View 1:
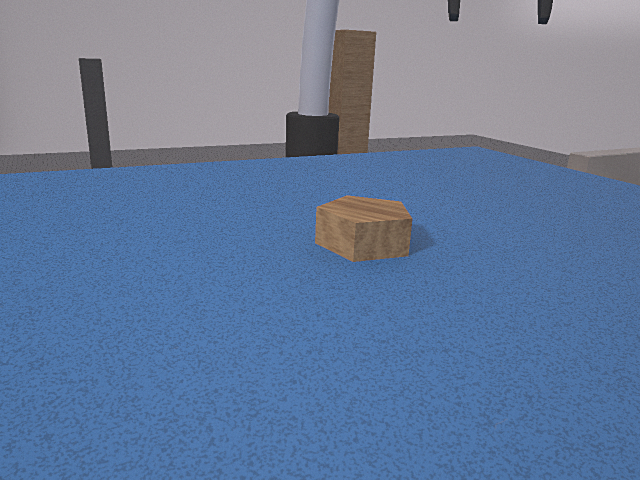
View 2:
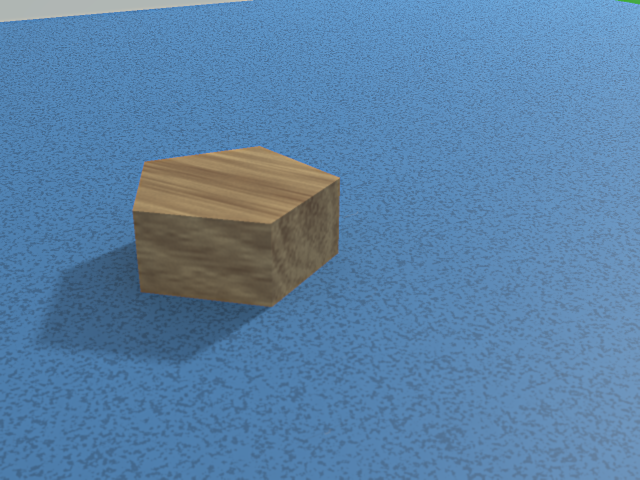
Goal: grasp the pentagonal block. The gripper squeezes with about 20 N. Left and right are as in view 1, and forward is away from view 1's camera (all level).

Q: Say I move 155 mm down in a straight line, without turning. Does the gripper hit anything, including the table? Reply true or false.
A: true
